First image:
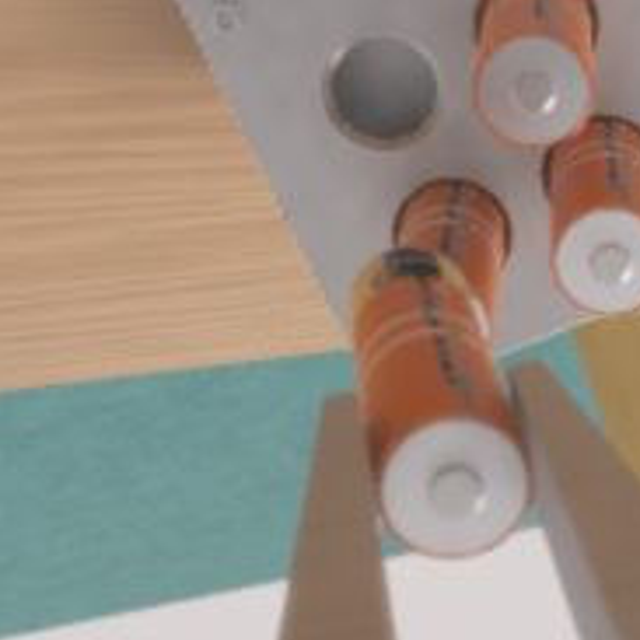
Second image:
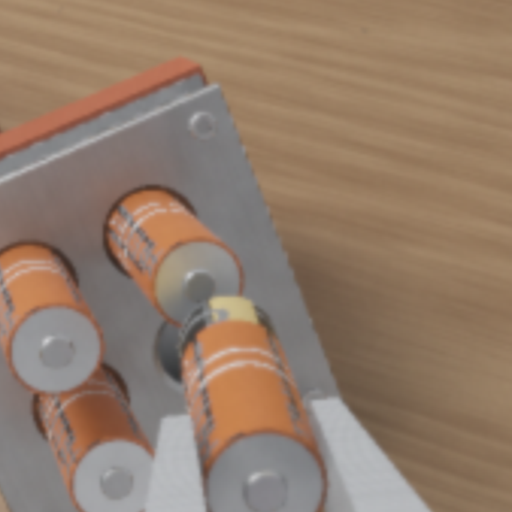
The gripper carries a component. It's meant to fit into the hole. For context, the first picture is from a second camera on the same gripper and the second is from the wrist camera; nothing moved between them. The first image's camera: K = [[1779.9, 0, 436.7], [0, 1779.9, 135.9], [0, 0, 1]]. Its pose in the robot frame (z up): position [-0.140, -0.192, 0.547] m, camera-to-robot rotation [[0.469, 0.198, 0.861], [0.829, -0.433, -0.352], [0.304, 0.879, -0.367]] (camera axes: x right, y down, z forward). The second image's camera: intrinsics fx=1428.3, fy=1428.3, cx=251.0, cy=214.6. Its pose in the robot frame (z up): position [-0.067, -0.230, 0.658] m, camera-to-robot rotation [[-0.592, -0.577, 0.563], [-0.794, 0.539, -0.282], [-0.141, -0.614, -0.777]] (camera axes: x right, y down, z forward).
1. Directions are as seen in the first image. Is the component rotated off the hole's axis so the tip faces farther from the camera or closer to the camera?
farther
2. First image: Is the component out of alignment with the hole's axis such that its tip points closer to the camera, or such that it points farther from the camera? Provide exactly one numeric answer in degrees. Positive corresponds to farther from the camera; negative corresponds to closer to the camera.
5
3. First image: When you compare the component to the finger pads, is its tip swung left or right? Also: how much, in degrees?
0°
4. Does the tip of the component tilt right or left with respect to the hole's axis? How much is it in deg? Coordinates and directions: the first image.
left, 8°
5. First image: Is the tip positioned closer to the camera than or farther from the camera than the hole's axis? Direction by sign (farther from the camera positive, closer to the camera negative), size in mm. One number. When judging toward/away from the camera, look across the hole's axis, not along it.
12
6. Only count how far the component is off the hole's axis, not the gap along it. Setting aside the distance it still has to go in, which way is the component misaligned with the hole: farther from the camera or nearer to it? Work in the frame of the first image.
Farther
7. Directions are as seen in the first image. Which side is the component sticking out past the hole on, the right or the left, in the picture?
right
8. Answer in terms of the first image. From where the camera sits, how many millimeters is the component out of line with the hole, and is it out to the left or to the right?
10 mm, to the right
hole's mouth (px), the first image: (383, 91)
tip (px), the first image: (408, 304)
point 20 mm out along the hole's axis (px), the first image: (368, 130)
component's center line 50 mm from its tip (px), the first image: (455, 488)
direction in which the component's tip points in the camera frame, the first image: [-0.10, -0.24, 0.97]
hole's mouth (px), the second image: (200, 349)
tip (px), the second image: (227, 342)
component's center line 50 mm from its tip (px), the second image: (264, 488)
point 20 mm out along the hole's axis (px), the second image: (228, 384)
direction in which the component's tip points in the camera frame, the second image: [-0.10, -0.24, 0.97]
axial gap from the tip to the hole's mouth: 44 mm
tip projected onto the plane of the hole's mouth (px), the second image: (165, 271)
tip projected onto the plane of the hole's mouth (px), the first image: (432, 190)
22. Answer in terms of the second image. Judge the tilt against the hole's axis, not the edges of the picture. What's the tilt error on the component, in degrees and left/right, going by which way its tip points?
9° right
